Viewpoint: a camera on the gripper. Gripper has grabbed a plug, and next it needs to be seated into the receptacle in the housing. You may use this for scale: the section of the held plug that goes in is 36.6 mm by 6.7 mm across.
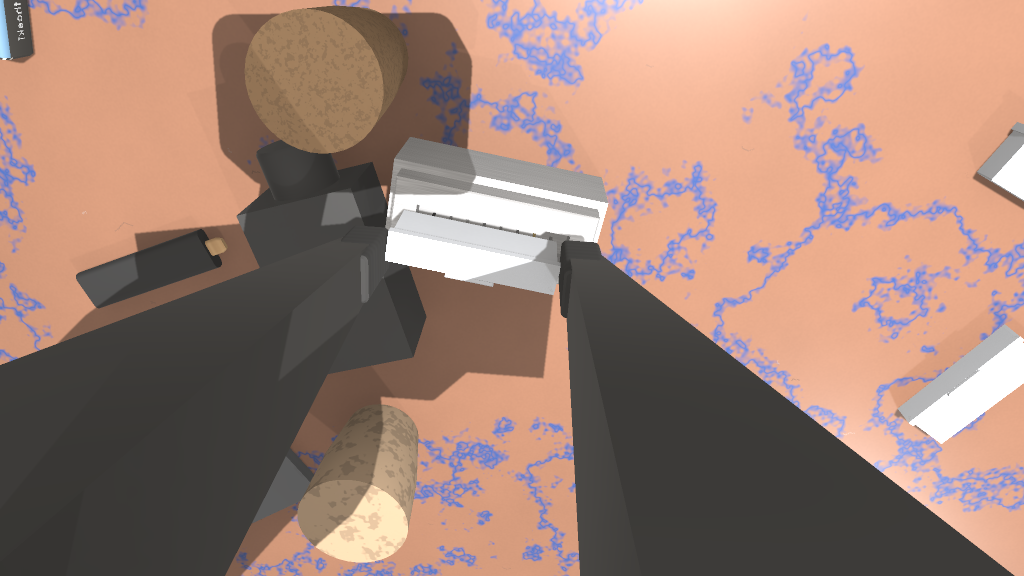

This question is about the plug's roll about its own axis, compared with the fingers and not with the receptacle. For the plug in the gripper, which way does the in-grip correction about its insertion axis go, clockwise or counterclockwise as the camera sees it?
counterclockwise
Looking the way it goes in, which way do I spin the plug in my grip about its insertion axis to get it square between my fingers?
Counterclockwise
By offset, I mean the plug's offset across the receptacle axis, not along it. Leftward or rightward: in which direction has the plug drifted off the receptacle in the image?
Leftward
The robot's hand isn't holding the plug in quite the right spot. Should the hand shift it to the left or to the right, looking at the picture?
It should shift it to the right.
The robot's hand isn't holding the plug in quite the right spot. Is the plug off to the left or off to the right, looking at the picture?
It's off to the left.
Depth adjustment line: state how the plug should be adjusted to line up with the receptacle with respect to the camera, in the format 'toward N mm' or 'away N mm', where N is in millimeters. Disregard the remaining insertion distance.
toward 1 mm
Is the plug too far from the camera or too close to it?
Too far from the camera, by 1 mm.
